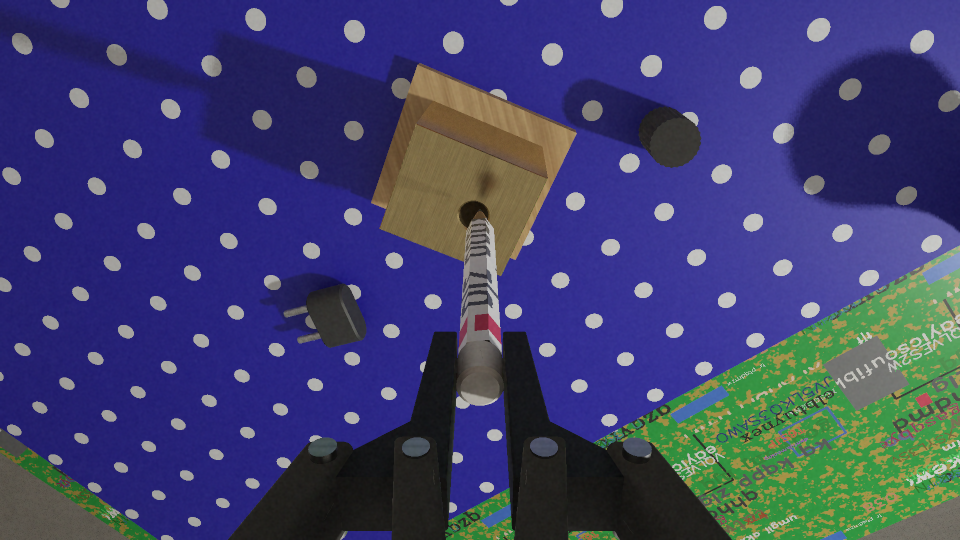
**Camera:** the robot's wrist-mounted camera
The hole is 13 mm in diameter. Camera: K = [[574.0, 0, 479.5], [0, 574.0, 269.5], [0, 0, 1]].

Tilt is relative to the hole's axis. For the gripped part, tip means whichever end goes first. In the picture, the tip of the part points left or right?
left

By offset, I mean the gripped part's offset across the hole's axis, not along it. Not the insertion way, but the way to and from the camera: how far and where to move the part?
5.9 mm farther from the camera

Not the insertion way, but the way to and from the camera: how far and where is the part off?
5.9 mm too close to the camera

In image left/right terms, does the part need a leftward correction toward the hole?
Yes

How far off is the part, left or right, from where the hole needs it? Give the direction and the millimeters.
2.3 mm right

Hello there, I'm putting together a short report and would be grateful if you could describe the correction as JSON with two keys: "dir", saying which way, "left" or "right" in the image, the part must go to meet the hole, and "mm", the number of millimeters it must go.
{"dir": "left", "mm": 2.3}

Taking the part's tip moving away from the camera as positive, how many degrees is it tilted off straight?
3°

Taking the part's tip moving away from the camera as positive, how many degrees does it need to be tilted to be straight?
-3°
